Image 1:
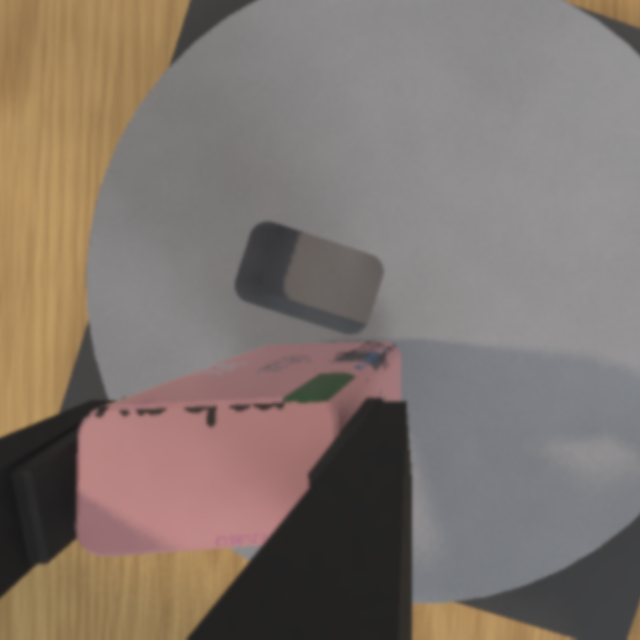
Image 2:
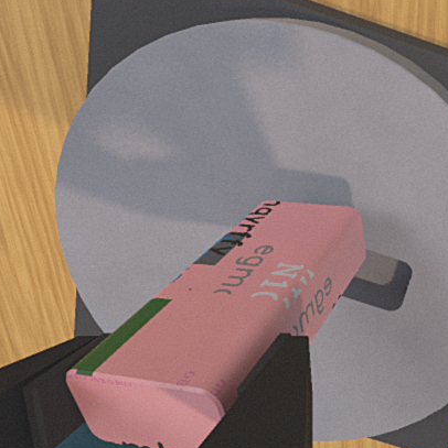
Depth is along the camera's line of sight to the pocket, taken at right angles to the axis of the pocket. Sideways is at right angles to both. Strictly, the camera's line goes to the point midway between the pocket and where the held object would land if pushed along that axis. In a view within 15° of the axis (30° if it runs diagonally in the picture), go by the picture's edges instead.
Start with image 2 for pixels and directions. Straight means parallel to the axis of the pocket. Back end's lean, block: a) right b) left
b

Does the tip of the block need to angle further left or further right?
Further left

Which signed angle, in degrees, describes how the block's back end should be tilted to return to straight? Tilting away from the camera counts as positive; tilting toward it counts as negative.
-9°

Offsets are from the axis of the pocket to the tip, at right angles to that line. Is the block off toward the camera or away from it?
toward

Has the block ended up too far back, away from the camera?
No

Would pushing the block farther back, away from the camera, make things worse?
No

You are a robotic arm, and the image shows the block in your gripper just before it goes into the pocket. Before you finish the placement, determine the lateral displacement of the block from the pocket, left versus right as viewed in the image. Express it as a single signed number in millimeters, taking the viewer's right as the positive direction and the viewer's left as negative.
-17 mm

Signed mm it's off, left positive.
17 mm

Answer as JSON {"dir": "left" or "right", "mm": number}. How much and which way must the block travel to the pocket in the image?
{"dir": "right", "mm": 17}

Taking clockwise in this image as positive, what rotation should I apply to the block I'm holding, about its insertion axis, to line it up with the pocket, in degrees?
+19°
